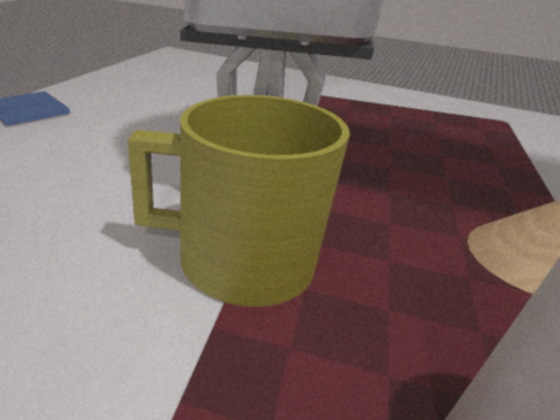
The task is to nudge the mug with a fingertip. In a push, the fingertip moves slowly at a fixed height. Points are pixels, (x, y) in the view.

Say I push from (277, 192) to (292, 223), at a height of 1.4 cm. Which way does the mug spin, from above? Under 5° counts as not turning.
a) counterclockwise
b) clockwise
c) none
b
